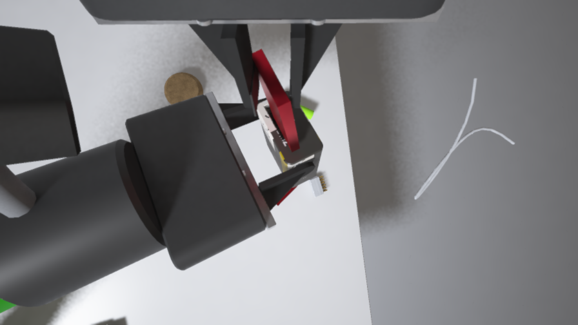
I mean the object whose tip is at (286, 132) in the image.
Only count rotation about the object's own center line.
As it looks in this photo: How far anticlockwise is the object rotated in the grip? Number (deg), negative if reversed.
27

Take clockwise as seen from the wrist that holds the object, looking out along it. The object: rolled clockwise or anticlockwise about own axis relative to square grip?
anticlockwise

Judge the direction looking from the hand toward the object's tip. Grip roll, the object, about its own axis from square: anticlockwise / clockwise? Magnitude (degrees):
anticlockwise, 27 deg
